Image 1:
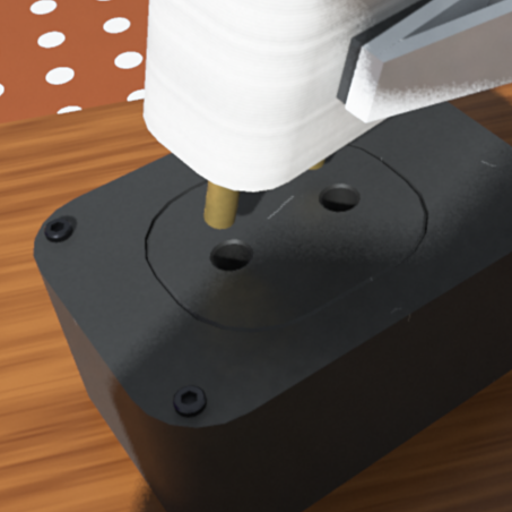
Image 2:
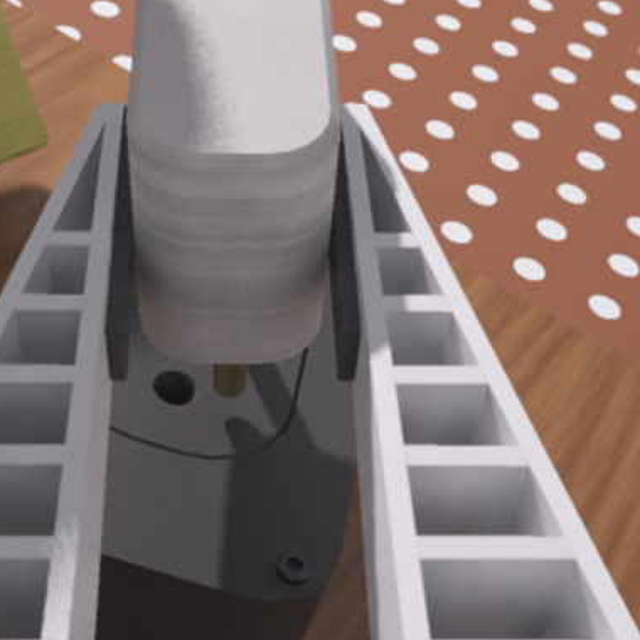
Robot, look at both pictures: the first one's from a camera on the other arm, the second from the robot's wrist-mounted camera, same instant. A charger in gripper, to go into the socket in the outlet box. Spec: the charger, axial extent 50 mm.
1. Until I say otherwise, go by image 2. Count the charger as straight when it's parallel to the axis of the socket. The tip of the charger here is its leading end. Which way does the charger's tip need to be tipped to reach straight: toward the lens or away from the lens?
Toward the lens, by 9°.
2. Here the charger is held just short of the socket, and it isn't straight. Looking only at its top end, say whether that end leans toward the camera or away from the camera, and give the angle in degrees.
Toward the camera, 9°
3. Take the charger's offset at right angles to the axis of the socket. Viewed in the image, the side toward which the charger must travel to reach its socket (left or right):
Left
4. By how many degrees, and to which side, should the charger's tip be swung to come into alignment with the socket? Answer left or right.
10 degrees, left
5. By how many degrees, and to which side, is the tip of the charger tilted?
10° to the right
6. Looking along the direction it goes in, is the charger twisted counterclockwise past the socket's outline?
Yes.
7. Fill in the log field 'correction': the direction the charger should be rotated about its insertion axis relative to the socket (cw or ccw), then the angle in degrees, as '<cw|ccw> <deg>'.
cw 12
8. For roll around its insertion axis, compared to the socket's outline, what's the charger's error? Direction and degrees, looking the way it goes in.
Counterclockwise 12°
